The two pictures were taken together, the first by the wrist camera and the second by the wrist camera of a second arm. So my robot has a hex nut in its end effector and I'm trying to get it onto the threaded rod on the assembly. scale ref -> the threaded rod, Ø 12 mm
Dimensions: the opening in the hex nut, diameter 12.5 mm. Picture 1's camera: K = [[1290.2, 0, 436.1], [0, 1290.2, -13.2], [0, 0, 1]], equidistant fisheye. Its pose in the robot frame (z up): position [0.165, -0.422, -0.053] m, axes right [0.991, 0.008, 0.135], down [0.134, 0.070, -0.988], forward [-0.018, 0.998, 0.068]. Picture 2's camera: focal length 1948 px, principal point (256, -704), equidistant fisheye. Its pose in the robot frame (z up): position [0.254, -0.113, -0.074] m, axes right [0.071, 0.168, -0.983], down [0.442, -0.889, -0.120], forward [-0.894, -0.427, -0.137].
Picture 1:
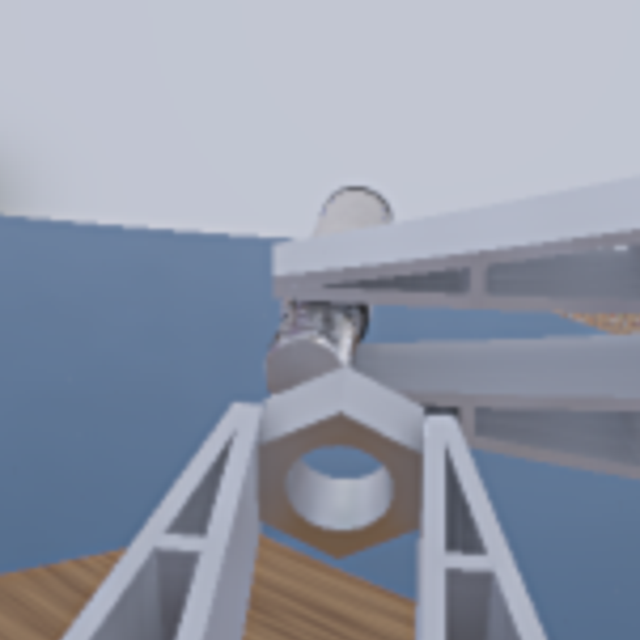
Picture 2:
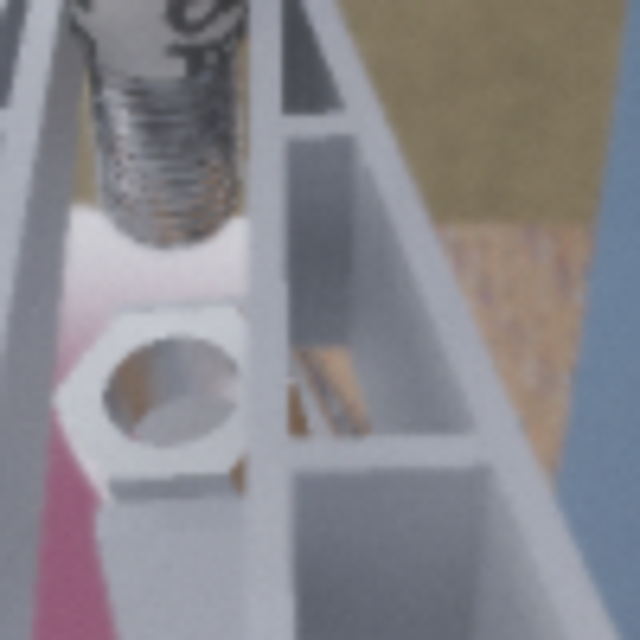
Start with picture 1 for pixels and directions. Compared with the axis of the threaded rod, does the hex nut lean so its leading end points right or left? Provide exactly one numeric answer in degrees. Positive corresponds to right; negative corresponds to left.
-5
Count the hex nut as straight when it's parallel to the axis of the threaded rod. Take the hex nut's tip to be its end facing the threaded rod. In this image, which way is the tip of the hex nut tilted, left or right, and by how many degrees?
Left, 5 degrees
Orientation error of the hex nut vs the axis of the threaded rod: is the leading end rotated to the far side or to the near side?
near side
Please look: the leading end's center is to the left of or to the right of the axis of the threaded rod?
right
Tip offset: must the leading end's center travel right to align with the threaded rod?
no
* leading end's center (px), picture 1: (344, 439)
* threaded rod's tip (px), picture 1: (305, 375)
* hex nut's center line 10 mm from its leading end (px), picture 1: (339, 487)
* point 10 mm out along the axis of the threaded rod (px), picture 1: (295, 404)
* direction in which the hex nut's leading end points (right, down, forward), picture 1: [-0.01, -0.26, 0.97]
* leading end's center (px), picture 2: (171, 390)
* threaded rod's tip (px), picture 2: (169, 200)
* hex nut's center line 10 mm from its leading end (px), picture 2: (192, 447)
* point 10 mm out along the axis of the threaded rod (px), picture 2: (172, 266)
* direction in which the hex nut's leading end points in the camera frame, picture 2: [-0.16, -0.91, -0.39]
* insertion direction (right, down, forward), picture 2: [0.00, -0.90, -0.44]
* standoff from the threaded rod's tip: 19.8 mm
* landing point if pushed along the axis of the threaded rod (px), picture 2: (164, 268)
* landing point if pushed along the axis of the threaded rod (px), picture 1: (358, 378)
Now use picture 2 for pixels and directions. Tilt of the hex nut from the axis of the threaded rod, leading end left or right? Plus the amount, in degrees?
9° left
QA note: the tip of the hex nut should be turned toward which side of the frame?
Right
